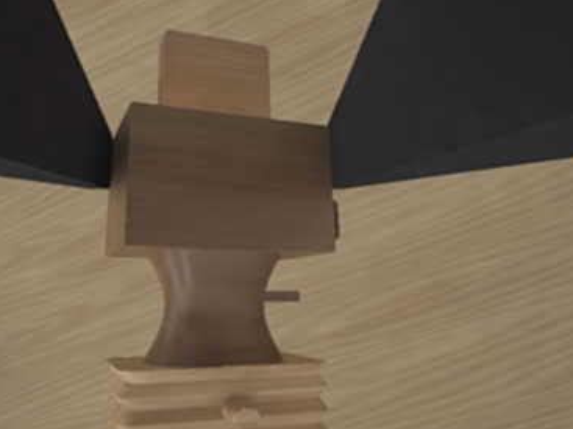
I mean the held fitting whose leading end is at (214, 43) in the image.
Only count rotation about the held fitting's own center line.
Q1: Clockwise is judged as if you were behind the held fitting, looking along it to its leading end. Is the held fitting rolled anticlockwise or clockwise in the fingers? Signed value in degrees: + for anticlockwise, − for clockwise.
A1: -19

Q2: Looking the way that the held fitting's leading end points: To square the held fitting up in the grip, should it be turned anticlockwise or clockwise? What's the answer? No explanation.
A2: anticlockwise

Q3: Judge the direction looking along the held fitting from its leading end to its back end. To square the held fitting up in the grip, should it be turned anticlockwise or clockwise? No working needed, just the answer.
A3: clockwise
